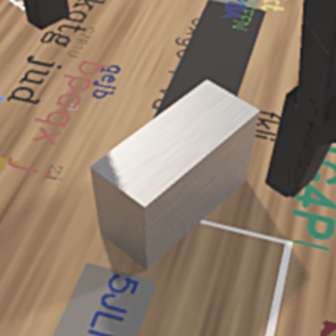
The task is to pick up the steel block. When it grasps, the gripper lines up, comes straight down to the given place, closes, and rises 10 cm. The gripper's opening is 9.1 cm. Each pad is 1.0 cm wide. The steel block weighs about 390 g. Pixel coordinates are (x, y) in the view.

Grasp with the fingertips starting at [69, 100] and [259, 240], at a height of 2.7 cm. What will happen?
It's held firmly, and lifts cleanly.
